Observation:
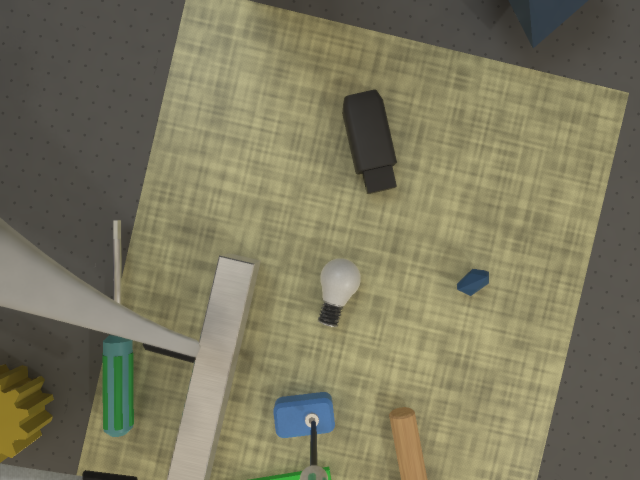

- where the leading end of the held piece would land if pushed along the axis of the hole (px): (313, 418)
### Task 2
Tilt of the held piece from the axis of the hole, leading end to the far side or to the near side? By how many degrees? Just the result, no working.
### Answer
0°
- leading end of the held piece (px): (313, 423)
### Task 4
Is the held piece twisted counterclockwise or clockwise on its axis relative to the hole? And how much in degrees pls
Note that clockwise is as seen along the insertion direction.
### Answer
Can't tell exactly from this view: somewhere between 26° clockwise and 13° counterclockwise. I'd look again from closer, or from another side.
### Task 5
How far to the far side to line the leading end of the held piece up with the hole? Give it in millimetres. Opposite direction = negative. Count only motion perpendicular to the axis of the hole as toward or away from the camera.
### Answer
0.9
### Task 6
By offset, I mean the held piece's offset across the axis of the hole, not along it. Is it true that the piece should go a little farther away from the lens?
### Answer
Yes
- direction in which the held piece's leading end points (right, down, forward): [-0.02, -0.01, 1.00]
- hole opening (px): (311, 420)
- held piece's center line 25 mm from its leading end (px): (313, 445)
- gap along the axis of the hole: 5.9 mm
